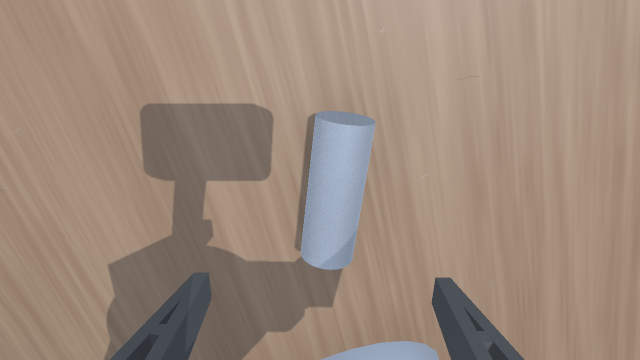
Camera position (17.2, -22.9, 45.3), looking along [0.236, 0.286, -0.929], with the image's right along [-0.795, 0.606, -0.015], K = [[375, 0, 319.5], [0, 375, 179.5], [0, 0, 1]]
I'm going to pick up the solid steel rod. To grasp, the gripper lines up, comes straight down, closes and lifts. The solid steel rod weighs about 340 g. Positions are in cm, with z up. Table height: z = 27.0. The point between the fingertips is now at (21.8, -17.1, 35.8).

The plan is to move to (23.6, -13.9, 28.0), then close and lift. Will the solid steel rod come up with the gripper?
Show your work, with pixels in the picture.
Open fingertips: (267, 250) and (395, 253)
Their height above the table: 1.0 cm
Way in: clear.
The fingers overlap it by 1.7 cm from their tips.
Width at the pads: 2.7 cm
Once gripped, the pads press on it head-on.
Weight: about 340 g
Center of mass: (335, 191), 3.6 cm horizontally from the middle of where it's gripped
The pads can hold that.
Answer: Yes

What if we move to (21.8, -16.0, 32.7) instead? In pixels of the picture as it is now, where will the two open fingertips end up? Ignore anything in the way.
(251, 255) and (427, 258)

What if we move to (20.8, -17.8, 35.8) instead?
(216, 255) and (448, 259)

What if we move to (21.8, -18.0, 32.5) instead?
(217, 216) and (398, 219)

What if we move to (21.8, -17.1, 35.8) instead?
(208, 284) and (432, 288)

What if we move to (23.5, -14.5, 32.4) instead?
(246, 295) and (409, 298)

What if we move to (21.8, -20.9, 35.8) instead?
(115, 195) and (361, 199)

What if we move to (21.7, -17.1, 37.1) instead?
(197, 314) and (448, 319)
